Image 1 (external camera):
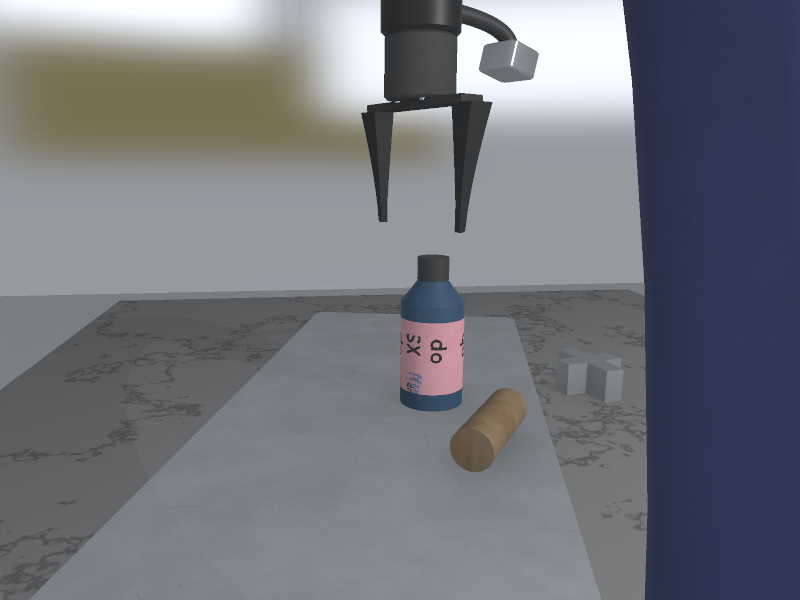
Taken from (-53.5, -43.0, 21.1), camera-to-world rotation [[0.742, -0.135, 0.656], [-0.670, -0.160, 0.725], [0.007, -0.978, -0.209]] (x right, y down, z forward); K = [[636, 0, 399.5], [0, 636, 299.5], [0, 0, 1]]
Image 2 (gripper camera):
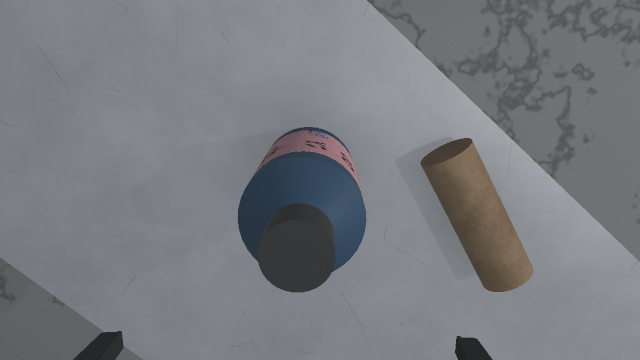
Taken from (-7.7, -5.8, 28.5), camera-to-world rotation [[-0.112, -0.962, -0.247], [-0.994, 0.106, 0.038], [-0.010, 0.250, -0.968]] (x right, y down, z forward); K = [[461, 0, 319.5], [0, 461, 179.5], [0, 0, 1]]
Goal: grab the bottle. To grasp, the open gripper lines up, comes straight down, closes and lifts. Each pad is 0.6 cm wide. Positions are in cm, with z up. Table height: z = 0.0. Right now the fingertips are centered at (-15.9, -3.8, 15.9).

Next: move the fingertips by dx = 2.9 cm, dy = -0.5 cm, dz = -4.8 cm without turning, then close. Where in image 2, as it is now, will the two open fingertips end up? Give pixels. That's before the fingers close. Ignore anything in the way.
(171, 203) and (432, 206)

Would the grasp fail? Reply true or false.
true

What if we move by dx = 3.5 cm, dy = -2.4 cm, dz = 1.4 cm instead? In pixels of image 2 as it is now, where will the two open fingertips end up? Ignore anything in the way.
(162, 245) and (557, 250)

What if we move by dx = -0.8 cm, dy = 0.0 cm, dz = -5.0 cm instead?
(177, 285) and (423, 288)

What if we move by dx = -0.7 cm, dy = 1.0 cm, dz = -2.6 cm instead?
(131, 315) and (409, 320)

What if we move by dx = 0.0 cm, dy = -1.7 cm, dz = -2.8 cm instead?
(199, 290) and (480, 294)

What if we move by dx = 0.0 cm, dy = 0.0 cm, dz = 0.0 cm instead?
(123, 340) and (455, 345)
